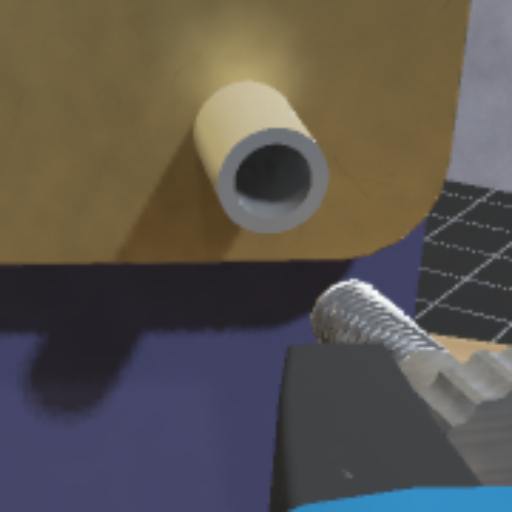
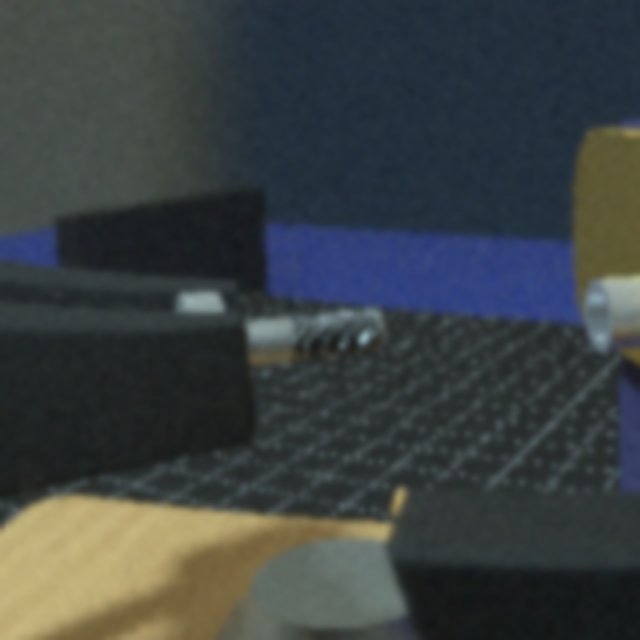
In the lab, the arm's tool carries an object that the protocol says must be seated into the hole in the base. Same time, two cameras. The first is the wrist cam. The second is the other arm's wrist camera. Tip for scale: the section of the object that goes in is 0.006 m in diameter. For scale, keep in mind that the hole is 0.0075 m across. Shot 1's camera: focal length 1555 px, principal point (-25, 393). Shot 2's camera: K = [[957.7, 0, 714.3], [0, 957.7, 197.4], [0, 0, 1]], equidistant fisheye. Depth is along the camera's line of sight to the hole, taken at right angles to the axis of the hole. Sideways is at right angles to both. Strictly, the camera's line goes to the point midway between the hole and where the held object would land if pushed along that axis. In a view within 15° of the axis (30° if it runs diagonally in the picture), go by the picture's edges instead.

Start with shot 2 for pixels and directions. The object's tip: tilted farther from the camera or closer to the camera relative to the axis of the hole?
Farther
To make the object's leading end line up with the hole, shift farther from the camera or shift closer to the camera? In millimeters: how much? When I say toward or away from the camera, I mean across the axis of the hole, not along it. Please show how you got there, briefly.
Shot 2: tip at (377, 329), hole at (598, 315)
Shot 1: tip at (345, 313), hole at (273, 181)
Let g be the gap along the axis, d the offset away from shot 2's camera, and s the offset downward in shot 2
s ≈ -0.6 mm
In shot 2 it looks 30.5 mm out along the axis: 0.93 g + 0.37 d = 30.5
In shot 1 it looks -0.2 mm across the axis (right is positive): -0.95 d - 0.31 s = -0.2
Solving: g = 32.6 mm, d = 0.4 mm
Answer: Closer, 0.4 mm
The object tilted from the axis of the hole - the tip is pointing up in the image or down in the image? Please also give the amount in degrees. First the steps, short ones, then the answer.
Tip at (377, 329)
10 mm back along its center line: (308, 337)
If it were straight, that would be at (305, 334)
The difference has a component of 3.5 px down in the image
At about 7.52 px/mm, that's 3.5 / 7.52 = 0.5 mm
Its tail end leans asin(0.5 / 10) = 3° that way, so its tip points up in the image
Answer: Up, 3°
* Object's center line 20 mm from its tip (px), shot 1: (471, 432)
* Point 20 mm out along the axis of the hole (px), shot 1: (316, 258)
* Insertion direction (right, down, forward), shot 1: [-0.01, -0.45, 0.89]
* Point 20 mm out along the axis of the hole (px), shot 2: (466, 326)
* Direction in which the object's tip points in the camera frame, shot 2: [0.76, -0.05, 0.65]
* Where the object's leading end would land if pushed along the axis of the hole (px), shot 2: (596, 312)
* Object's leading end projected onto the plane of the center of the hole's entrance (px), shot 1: (267, 177)
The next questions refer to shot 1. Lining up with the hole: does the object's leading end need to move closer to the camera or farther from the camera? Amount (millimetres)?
Farther, 0.7 mm
